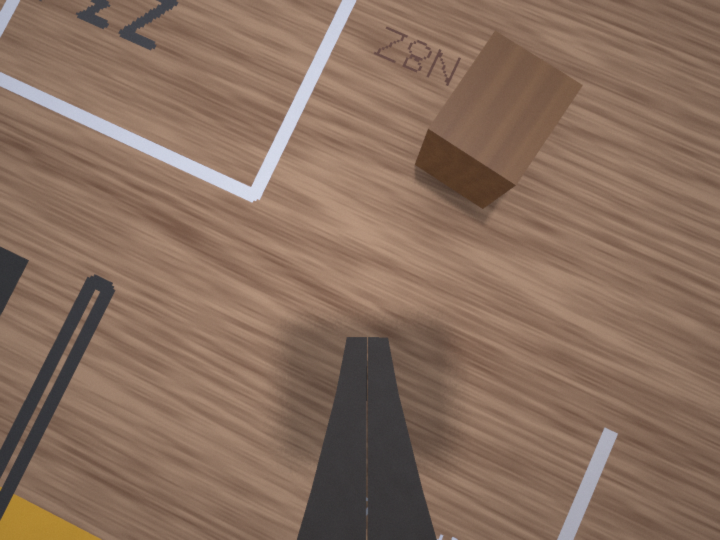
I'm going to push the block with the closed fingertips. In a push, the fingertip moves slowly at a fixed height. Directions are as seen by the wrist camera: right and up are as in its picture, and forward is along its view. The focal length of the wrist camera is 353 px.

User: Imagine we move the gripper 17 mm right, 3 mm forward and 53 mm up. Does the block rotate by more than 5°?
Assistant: Yes

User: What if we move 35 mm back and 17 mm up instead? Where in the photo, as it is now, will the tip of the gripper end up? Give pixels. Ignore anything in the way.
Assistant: (373, 294)

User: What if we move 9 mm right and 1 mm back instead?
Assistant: (410, 360)

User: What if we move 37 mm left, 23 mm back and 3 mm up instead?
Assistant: (135, 379)
